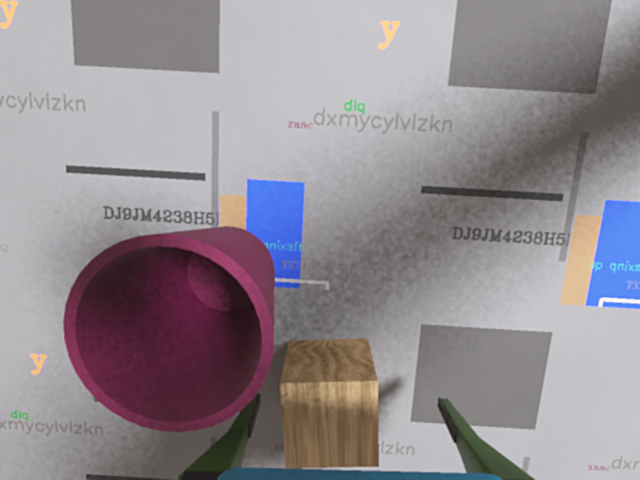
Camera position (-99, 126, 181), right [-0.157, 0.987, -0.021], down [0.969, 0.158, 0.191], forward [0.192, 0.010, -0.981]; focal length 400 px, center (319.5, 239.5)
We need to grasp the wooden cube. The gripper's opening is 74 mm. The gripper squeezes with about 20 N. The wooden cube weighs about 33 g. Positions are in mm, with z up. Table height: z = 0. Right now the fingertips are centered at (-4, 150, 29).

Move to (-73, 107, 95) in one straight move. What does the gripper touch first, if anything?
The cup

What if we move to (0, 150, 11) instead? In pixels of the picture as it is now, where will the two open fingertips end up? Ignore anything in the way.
(265, 384) and (425, 388)

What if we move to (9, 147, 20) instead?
(253, 411) and (418, 415)
